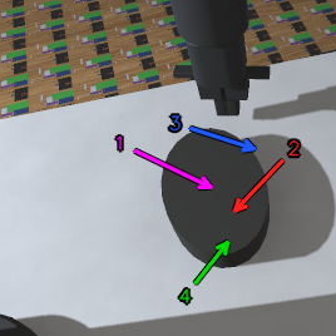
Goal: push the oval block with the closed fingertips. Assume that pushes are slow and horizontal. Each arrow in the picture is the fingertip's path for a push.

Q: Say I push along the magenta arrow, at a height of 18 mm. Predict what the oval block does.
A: It slides along with almost no turn.
